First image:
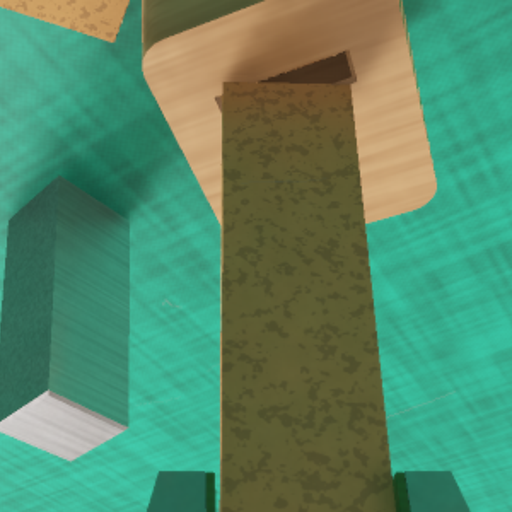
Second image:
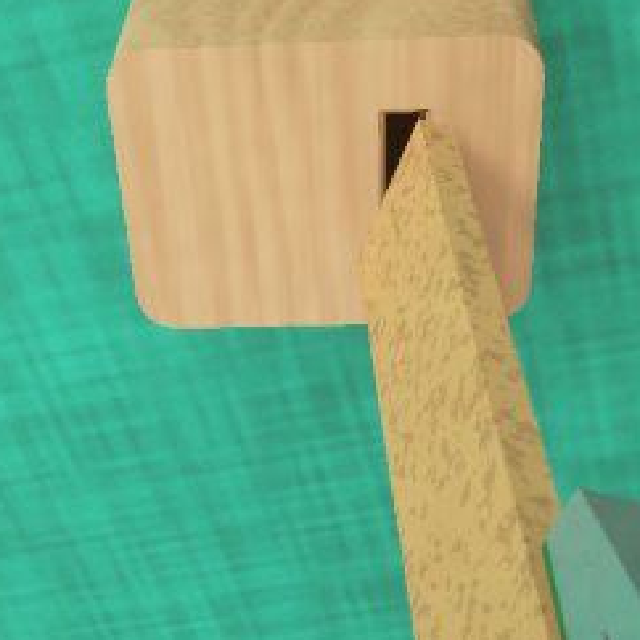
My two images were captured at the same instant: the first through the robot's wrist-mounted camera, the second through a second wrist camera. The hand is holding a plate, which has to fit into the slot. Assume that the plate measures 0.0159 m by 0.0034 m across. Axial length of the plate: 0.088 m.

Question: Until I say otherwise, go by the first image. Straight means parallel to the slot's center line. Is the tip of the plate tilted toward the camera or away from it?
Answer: away
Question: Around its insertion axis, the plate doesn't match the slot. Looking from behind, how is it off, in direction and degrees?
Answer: Clockwise by 22.5°
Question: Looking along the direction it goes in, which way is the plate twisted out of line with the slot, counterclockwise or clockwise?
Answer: It's twisted 22.5° clockwise out of line.
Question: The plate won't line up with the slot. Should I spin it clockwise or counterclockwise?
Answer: Spin it 22.5° counterclockwise.
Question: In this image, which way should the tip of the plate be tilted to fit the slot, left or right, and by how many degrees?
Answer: Left, 1.7 degrees
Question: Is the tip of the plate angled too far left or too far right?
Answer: Too far right
